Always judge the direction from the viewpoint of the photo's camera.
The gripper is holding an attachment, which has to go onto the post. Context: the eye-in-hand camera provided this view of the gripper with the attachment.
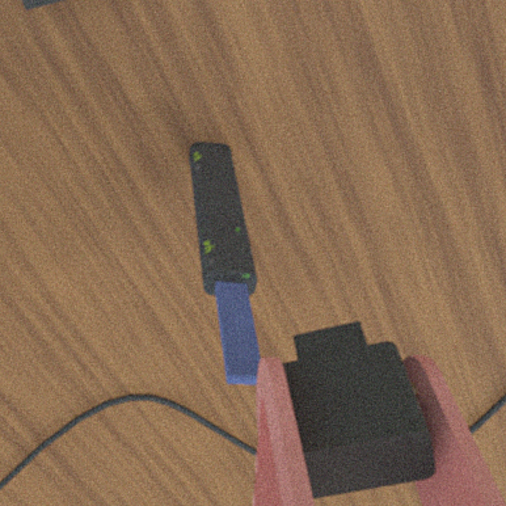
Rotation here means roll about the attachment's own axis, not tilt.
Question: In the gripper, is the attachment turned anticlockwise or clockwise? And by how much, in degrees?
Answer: 18 degrees anticlockwise
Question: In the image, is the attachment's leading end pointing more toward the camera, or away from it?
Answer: Away
